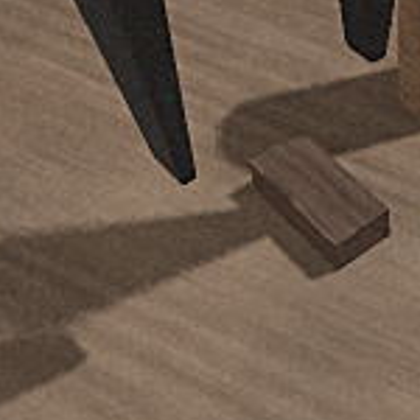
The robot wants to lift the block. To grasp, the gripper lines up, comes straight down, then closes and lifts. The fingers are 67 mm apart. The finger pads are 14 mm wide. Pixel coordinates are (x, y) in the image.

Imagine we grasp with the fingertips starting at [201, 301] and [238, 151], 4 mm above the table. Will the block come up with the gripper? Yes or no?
No
